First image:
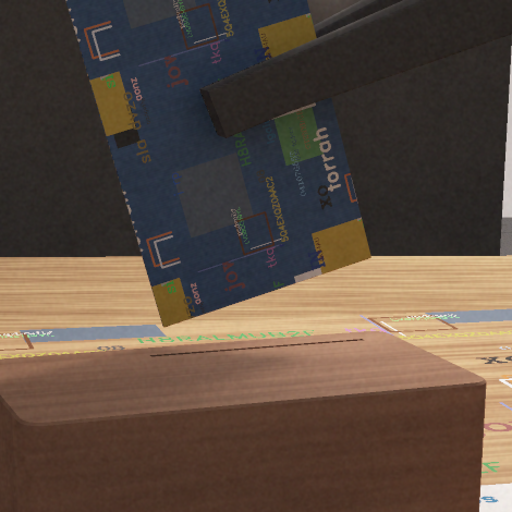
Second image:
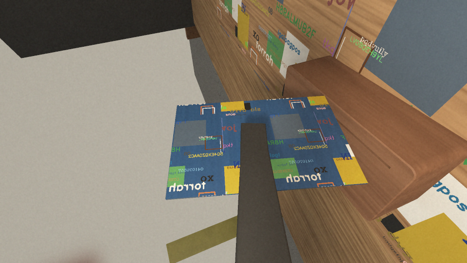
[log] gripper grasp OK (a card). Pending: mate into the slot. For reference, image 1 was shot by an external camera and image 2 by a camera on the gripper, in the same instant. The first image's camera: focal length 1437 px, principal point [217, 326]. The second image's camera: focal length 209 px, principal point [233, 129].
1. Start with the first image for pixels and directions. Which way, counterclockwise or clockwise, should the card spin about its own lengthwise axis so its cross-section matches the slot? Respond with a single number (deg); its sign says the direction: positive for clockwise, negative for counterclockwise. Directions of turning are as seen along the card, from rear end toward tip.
-7.2
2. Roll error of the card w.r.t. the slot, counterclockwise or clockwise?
Clockwise
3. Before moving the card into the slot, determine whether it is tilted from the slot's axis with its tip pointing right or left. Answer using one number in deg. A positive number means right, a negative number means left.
15.9
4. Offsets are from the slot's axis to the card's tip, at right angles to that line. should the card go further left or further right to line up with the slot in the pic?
further left
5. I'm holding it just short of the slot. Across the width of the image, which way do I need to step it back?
To the left.
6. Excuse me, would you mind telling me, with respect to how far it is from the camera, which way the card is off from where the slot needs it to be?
Too far from the camera
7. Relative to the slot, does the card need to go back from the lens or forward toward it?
Forward toward the lens, 9 mm.
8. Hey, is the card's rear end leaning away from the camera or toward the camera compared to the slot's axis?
Toward
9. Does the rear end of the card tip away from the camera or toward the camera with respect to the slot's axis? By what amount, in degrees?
Toward, 5.0°
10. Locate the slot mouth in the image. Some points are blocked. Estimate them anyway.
[259, 347]
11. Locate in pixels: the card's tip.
[268, 292]
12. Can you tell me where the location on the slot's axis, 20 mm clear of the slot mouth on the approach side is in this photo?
[261, 264]
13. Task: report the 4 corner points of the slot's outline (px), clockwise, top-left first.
[153, 355], [358, 339], [360, 340], [155, 356]
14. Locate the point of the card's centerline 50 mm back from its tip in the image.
[213, 92]
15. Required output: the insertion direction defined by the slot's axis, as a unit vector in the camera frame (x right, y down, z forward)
[-0.01, 0.98, 0.22]
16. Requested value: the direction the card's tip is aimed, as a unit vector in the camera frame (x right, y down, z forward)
[0.26, 0.92, 0.29]
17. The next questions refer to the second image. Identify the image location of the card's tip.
[342, 133]
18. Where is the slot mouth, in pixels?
[348, 130]
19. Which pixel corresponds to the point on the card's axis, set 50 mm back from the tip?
[244, 140]
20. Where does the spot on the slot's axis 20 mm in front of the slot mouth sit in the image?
[318, 141]
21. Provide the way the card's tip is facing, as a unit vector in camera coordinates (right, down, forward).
[1.00, -0.07, 0.03]
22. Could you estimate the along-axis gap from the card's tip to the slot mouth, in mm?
12 mm
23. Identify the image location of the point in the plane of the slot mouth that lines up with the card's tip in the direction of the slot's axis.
[361, 126]
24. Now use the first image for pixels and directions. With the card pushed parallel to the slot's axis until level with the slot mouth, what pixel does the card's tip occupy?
[267, 338]
